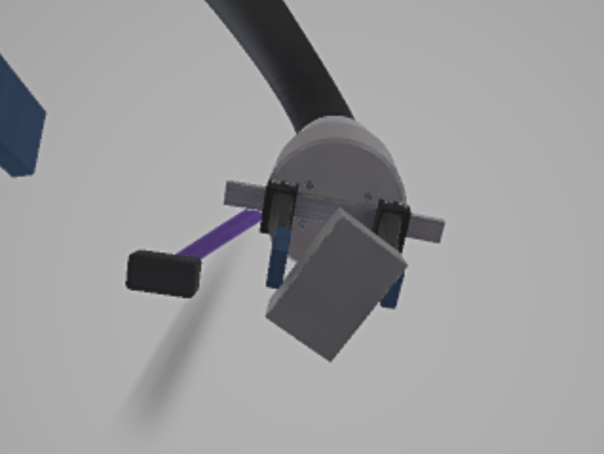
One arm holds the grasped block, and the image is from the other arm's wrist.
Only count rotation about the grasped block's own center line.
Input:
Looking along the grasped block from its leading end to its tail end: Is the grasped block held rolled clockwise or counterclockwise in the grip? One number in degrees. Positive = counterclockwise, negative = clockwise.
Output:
-27
